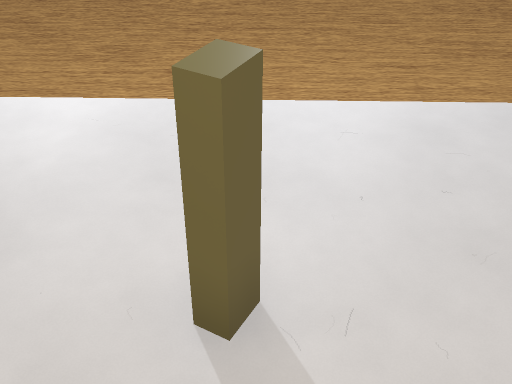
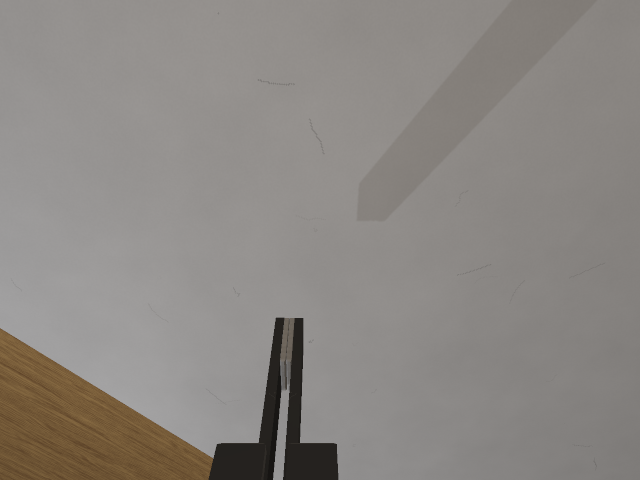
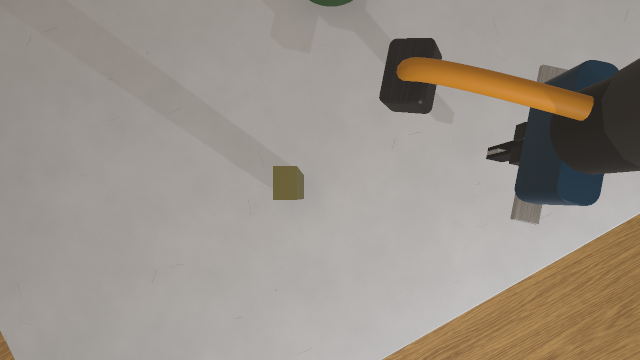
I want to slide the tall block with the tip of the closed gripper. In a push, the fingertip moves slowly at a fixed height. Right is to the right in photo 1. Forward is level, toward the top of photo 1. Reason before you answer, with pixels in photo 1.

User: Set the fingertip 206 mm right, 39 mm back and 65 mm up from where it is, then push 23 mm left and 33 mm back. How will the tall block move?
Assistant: Center of mass: [223, 205]
Path: [265, 82] to [199, 123]
The push is 95 mm up, and the edge of the base is 13 mm past the center of mass.
Tipping takes table friction over about 0.1, and most tables have more.
Answer: It starts to tip over.
